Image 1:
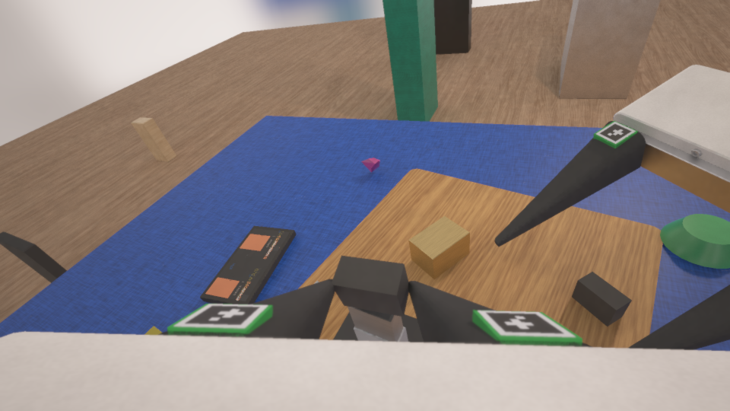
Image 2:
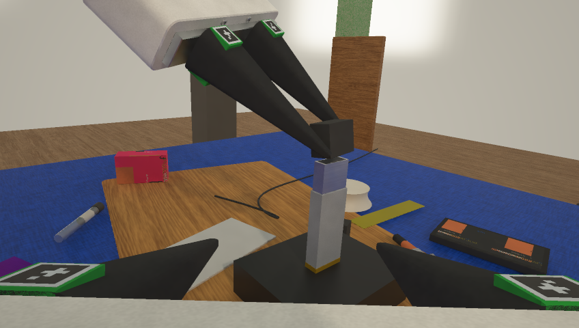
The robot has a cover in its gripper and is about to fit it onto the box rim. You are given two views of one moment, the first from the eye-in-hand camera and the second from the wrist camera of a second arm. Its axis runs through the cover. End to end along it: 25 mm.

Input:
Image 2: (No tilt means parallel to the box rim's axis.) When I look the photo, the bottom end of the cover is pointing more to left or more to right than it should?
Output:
right

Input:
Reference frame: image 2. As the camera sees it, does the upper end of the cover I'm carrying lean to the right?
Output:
No

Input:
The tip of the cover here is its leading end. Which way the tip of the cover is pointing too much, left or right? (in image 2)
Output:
It points too much to the right.

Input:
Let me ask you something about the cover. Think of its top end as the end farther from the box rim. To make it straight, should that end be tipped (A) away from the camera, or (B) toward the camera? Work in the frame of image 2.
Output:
B

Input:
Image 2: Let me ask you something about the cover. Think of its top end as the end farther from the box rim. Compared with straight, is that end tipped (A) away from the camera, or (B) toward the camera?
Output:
A

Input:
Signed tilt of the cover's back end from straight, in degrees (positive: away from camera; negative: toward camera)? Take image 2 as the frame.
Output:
+4.2°

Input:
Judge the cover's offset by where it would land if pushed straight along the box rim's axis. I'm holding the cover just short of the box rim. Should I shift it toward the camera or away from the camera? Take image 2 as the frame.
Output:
I should shift it away from the camera.
